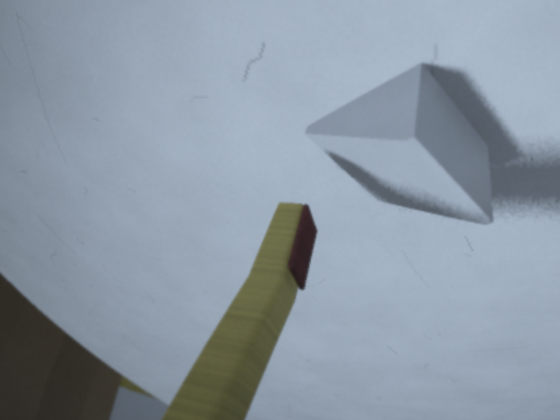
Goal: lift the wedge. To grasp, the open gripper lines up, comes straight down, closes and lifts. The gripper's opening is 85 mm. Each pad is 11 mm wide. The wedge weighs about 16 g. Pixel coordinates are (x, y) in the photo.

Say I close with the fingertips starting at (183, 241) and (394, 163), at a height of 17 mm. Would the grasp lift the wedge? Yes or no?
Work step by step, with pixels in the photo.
Way in: a finger hits the wedge at (412, 160).
Answer: No
